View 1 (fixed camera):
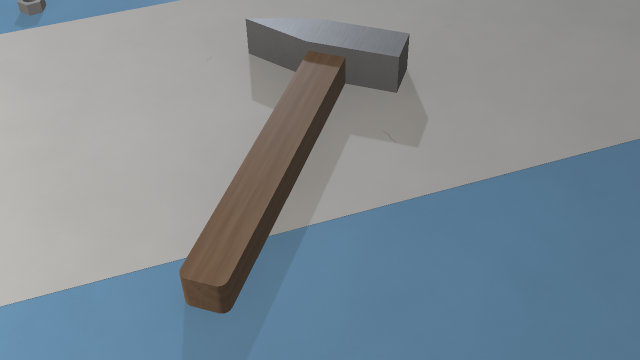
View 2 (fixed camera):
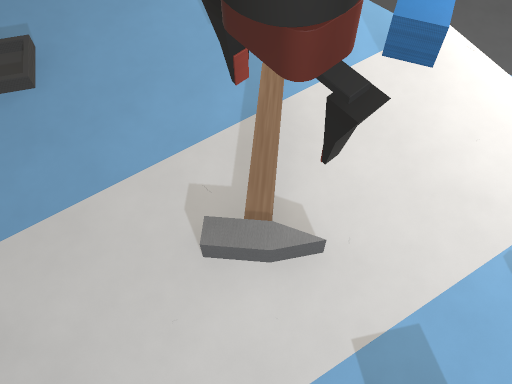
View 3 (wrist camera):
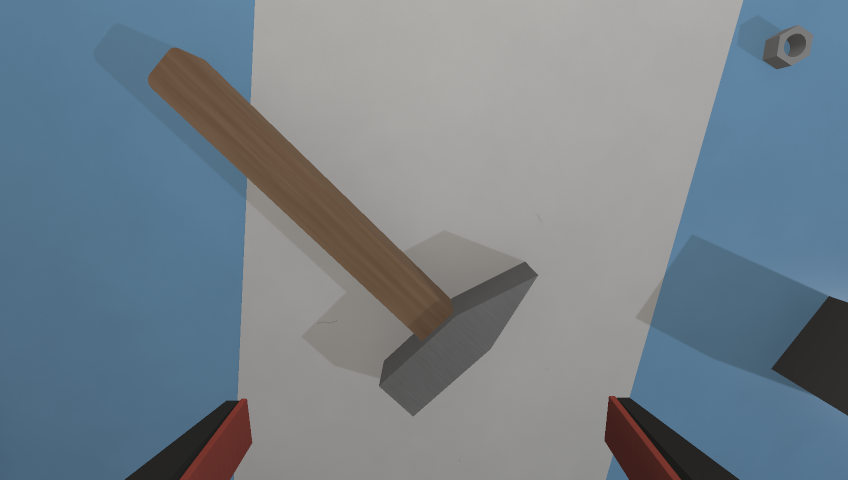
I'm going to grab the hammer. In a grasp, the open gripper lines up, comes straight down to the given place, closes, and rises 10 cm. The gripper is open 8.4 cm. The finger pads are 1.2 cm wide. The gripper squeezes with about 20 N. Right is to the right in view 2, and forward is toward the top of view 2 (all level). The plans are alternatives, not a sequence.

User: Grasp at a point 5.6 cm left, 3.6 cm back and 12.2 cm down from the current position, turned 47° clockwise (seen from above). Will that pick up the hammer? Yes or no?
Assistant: Yes

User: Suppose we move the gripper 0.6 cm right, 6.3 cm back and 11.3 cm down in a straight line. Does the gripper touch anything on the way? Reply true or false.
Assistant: true

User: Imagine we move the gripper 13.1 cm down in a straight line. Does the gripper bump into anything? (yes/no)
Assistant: yes
